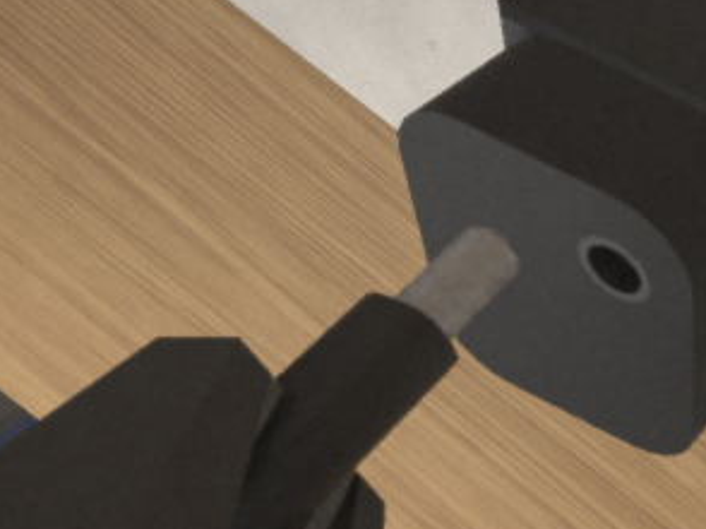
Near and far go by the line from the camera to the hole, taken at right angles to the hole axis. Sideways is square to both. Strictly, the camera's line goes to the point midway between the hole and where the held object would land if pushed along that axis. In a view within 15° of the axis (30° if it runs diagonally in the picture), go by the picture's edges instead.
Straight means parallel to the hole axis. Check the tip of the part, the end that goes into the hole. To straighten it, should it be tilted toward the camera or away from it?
Away from it
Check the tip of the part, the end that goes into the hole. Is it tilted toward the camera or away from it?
Toward the camera
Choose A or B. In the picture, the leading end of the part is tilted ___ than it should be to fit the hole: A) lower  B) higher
B
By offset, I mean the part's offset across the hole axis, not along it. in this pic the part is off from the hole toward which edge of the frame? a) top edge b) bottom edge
a
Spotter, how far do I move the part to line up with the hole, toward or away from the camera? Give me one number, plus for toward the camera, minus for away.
-5.4 mm
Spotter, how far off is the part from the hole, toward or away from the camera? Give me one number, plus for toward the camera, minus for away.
+5.4 mm
